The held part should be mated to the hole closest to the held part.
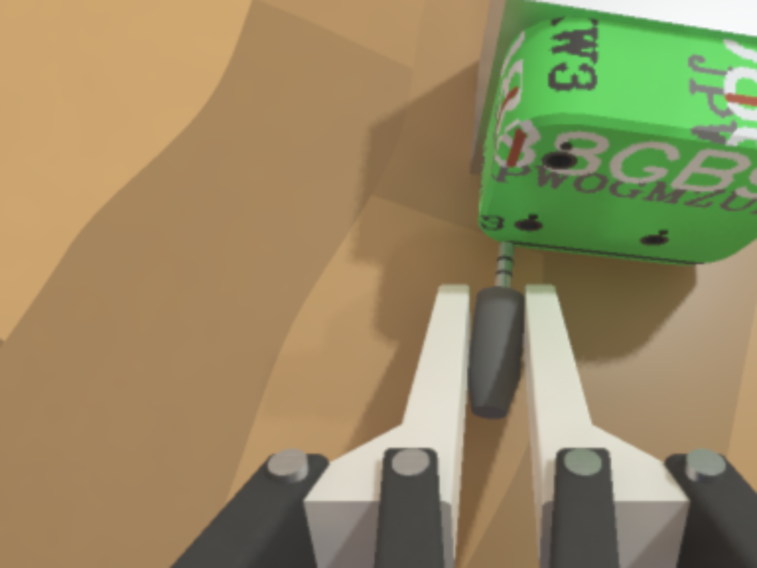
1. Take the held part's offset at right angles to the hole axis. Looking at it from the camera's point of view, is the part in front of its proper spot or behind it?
behind
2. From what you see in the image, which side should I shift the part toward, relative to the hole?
The right
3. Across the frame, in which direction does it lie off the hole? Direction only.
left
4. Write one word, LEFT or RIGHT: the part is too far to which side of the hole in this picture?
LEFT
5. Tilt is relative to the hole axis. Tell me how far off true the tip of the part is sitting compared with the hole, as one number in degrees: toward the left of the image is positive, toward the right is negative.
-2°
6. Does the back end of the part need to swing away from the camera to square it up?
Yes
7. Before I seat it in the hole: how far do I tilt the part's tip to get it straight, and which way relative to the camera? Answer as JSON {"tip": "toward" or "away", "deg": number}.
{"tip": "toward", "deg": 14}
